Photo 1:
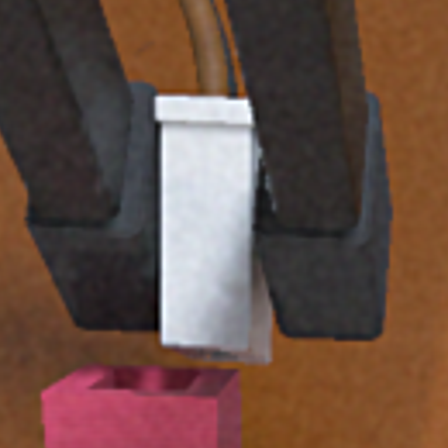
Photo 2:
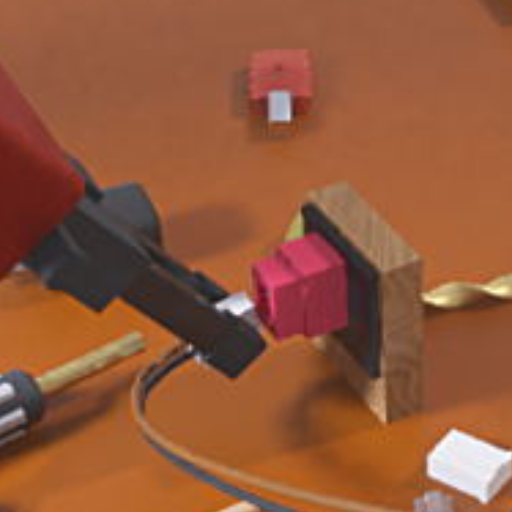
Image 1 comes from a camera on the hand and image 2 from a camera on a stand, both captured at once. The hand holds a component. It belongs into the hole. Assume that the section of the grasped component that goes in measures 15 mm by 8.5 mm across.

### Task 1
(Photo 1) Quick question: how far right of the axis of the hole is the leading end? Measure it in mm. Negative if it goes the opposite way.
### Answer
7.0

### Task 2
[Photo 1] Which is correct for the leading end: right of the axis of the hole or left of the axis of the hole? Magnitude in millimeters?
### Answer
Right, 7.0 mm

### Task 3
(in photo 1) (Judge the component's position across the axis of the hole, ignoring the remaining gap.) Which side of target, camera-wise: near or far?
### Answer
Far.

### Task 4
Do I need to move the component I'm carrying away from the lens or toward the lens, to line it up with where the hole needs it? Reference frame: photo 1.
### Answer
I need to move it toward the lens.

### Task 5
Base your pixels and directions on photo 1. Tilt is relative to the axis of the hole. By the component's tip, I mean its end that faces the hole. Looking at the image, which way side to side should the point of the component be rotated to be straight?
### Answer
Right

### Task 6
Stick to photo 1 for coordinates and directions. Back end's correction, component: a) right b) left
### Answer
b

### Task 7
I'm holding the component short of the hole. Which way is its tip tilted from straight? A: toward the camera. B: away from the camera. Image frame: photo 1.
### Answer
A

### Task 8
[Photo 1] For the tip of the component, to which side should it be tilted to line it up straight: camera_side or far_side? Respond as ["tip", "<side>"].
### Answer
["tip", "far_side"]
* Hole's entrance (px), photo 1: [147, 379]
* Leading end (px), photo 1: [218, 355]
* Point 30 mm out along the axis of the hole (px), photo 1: [131, 40]
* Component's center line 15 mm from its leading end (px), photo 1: [219, 201]
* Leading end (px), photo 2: [253, 313]
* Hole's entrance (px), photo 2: [264, 302]
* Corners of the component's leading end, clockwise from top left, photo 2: [242, 290], [254, 305], [263, 336], [252, 321]
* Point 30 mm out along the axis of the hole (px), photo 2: [180, 332]
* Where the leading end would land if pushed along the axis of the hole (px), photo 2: [257, 312]
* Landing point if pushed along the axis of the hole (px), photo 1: [219, 371]

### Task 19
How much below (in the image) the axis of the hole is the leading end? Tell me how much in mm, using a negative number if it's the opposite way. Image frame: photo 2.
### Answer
2.1

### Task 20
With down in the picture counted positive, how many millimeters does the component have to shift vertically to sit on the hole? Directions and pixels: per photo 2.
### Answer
-2.1 mm
